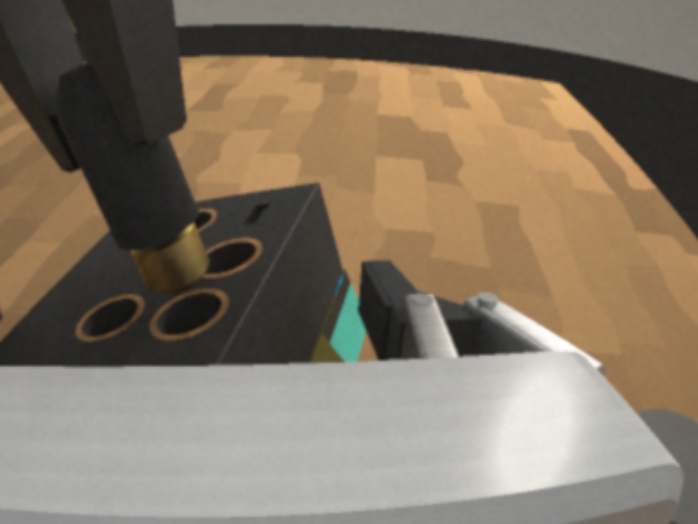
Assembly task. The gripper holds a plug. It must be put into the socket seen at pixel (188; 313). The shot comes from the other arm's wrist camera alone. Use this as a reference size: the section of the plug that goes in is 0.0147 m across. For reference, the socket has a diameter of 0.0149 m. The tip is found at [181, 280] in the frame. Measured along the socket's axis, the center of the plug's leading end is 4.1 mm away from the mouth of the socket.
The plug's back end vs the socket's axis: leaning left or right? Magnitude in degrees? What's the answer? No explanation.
Left, 1°

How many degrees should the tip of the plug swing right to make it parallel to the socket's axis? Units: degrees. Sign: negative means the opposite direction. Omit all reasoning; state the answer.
-1

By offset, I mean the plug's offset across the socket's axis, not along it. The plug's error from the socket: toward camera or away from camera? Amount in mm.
Away from camera, 7.8 mm.

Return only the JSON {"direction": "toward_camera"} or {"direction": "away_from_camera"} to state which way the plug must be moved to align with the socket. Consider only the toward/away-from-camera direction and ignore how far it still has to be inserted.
{"direction": "toward_camera"}

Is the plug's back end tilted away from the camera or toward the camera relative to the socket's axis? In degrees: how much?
Toward, 2°
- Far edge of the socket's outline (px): [182, 298]
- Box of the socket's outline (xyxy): [156, 292, 222, 335]
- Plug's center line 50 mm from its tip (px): [88, 65]
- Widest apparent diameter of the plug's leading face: 46 px
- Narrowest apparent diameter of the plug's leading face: 22 px
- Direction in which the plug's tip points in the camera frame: [0.30, 0.79, 0.53]
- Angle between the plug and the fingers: 10°
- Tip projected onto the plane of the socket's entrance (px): [187, 295]
